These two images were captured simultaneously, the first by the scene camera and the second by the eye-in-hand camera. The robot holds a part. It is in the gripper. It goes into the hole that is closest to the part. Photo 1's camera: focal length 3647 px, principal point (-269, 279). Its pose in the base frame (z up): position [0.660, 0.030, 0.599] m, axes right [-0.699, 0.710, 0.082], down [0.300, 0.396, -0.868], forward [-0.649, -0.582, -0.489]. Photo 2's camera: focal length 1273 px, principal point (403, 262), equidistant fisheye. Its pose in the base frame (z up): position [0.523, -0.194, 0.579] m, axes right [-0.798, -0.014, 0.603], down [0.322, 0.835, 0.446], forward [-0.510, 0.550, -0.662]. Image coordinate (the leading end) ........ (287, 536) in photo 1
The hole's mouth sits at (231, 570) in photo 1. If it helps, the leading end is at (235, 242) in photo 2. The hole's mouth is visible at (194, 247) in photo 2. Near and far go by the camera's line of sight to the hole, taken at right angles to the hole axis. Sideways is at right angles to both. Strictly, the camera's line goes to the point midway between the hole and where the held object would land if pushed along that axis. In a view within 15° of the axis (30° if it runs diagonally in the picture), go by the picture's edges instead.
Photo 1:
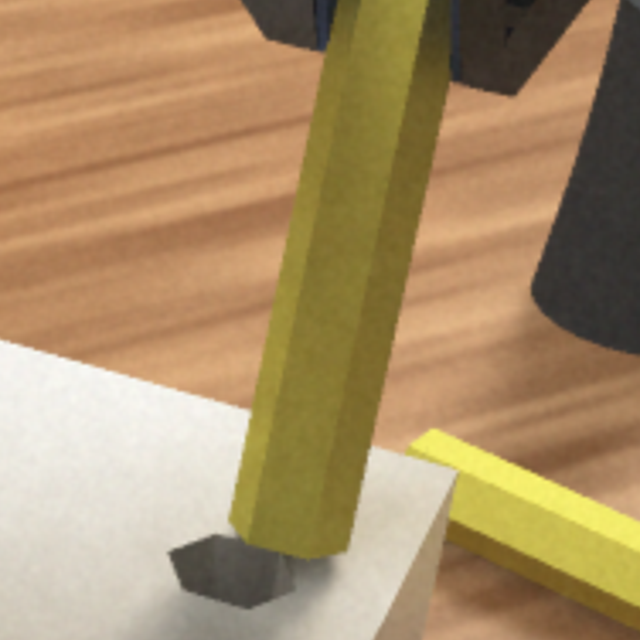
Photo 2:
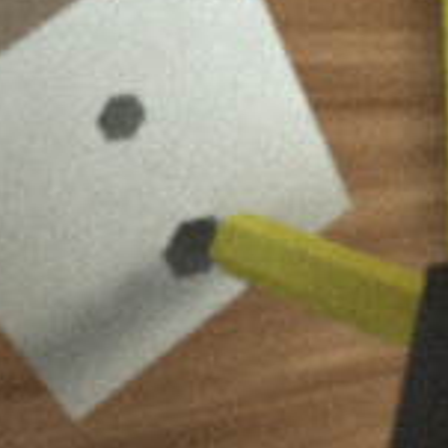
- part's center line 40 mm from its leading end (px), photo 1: (392, 43)
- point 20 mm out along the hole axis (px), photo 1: (271, 349)
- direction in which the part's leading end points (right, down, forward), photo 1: [-0.16, 0.95, 0.27]
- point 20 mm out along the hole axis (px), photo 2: (270, 314)
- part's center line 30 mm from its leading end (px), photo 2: (395, 305)
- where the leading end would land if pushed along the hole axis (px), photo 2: (231, 239)
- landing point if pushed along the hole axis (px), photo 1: (285, 549)
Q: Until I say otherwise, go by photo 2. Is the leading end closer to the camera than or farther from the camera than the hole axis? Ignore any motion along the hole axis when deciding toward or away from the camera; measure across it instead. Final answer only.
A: farther
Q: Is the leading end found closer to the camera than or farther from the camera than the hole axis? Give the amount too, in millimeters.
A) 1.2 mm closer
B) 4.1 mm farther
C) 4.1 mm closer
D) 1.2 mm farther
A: B
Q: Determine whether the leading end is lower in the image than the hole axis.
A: no
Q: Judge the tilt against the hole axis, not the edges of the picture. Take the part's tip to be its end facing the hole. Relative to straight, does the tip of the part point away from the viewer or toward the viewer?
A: toward
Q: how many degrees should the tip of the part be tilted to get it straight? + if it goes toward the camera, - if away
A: -2°
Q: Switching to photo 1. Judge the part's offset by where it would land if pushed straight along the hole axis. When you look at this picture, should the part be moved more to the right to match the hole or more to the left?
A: left
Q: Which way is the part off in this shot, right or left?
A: It's off to the right.
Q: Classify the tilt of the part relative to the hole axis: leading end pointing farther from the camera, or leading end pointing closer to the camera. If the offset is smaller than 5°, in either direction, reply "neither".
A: closer
